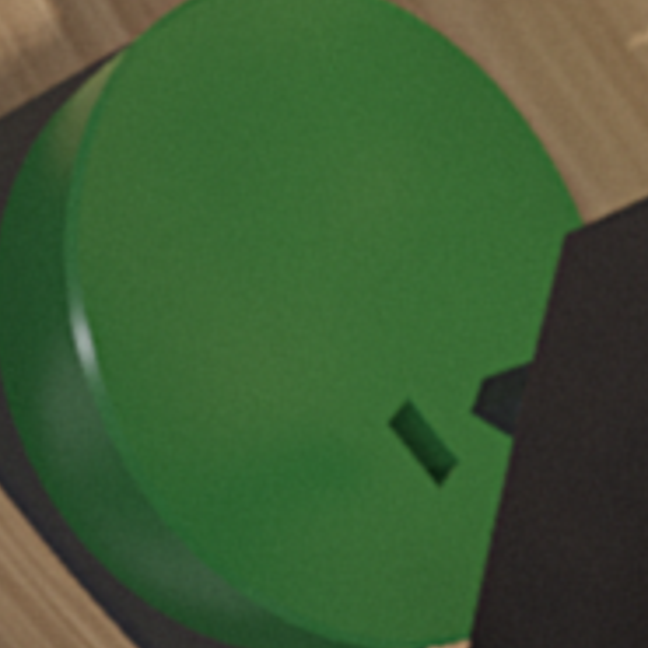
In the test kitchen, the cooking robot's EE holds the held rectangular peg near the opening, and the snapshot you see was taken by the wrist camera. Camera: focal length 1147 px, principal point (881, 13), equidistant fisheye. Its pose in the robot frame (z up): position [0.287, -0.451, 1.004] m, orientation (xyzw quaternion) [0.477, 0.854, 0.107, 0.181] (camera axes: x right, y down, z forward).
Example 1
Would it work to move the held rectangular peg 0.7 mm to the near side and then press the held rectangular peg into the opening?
Not yet. That move goes the wrong way. Tilt the held rectangular peg's tail end 9° to the far side, pivoting on its tip. Turn it 20° clockwise, as seen from its tail end. Move the held rectangular peg 0.7 mm to the far side. Then push it straight in.
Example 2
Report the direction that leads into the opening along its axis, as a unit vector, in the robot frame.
[0.86, -0.52, 0.00]
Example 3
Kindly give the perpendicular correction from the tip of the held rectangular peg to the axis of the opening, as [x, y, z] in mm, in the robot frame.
[0.3, 0.5, -0.6]
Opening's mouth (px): (424, 443)
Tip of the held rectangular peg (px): (510, 417)
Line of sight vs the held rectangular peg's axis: 37°
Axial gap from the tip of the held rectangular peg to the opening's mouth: 14.8 mm
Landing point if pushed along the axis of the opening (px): (419, 442)
